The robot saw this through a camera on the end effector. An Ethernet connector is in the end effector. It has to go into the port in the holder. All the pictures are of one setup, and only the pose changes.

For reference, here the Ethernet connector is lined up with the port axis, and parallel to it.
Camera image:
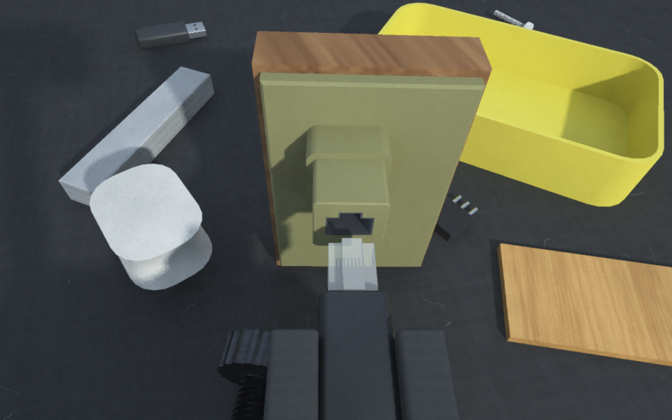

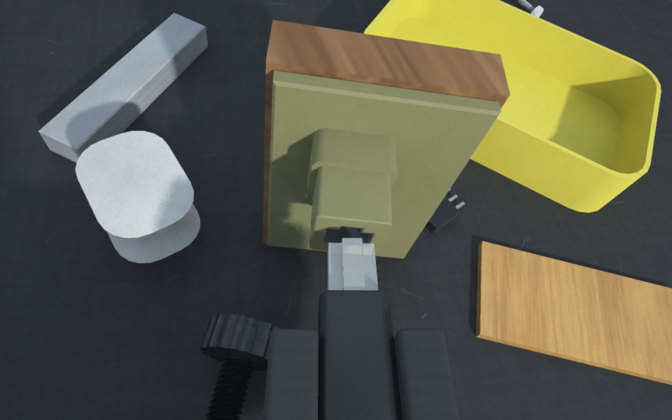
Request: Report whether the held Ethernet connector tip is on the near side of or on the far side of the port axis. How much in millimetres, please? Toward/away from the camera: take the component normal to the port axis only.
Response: 3.1 mm to the near side

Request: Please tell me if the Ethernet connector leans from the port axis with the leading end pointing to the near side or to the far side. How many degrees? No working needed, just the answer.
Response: 7° to the far side
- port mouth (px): [348, 237]
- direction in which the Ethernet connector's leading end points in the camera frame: [-0.02, -0.78, 0.62]
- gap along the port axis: 5.1 mm

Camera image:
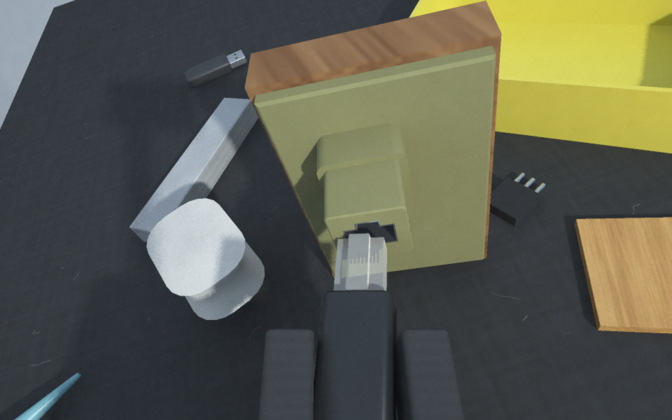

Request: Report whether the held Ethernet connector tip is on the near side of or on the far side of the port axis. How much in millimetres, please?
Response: 1.4 mm to the far side

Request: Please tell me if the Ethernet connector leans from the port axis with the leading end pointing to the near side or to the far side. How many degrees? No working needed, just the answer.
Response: 6° to the near side
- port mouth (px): [370, 236]
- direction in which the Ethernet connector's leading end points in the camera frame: [0.07, -0.85, 0.53]
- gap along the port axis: 1.1 mm

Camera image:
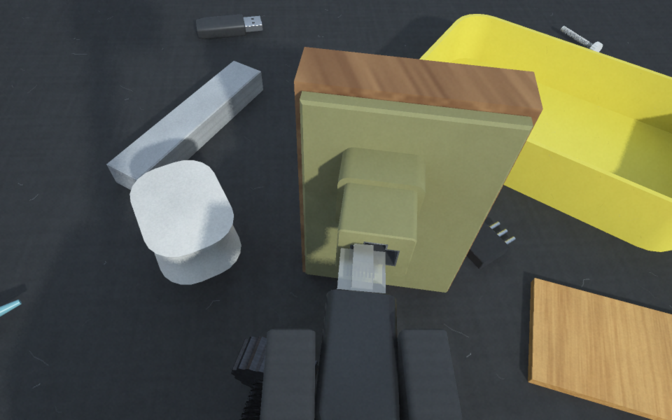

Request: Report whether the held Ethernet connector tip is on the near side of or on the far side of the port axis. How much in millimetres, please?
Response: 0.1 mm to the near side

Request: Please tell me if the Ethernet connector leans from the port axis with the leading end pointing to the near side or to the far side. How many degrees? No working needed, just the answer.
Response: 8° to the far side
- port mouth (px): [373, 255]
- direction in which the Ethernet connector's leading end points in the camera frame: [0.07, -0.70, 0.71]
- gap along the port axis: 1.0 mm

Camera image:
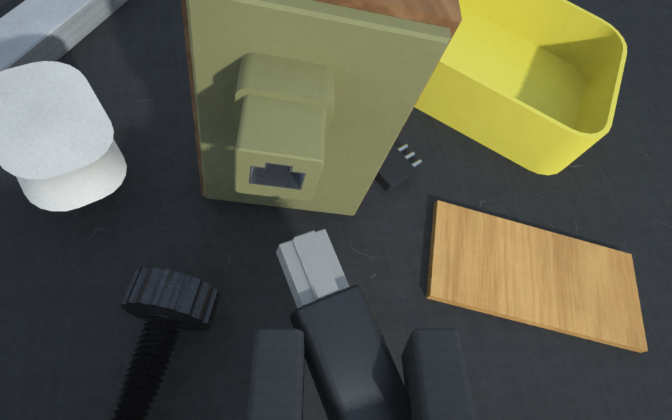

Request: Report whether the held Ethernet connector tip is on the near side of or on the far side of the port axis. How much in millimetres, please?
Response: 4.9 mm to the far side

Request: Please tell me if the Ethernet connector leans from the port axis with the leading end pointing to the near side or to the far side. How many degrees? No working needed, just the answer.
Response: 10° to the near side
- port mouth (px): [276, 178]
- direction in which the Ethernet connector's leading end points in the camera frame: [-0.38, -0.89, 0.23]
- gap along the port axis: 13.5 mm

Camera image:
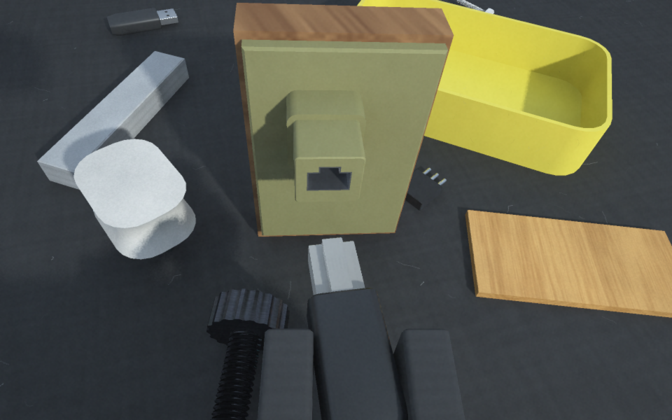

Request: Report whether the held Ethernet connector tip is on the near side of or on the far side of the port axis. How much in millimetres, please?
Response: 0.7 mm to the near side

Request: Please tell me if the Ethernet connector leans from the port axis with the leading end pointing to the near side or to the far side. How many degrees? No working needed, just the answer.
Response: 1° to the near side
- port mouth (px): [328, 181]
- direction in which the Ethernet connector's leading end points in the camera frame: [-0.17, -0.78, 0.60]
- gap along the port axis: 24.3 mm

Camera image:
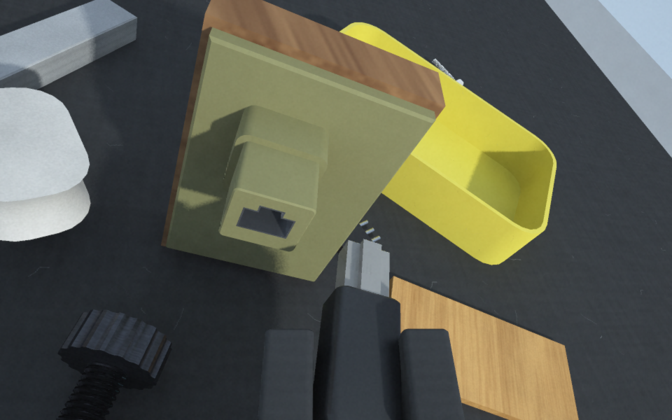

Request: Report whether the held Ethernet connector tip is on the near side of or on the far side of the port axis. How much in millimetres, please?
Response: 9.0 mm to the far side

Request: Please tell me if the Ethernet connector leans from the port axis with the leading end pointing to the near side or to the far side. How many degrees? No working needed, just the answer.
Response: 1° to the far side
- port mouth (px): [265, 223]
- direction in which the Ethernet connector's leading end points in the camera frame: [0.09, -0.75, 0.65]
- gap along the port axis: 0.5 mm

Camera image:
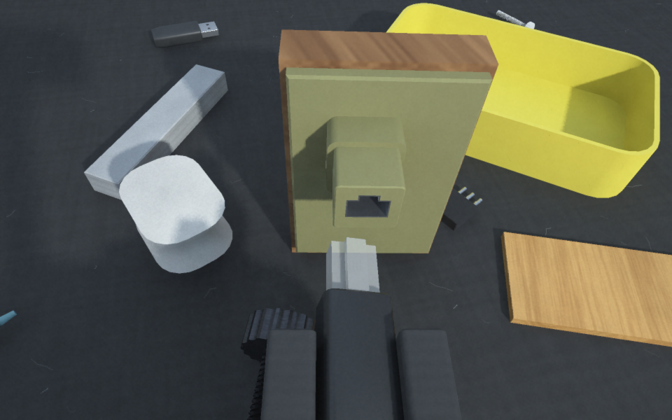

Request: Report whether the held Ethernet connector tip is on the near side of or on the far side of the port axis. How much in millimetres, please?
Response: 5.8 mm to the near side

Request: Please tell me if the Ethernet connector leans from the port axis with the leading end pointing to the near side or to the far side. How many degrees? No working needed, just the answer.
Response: 0°
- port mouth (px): [367, 208]
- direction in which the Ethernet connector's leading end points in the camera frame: [-0.02, -0.78, 0.62]
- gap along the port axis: 17.7 mm
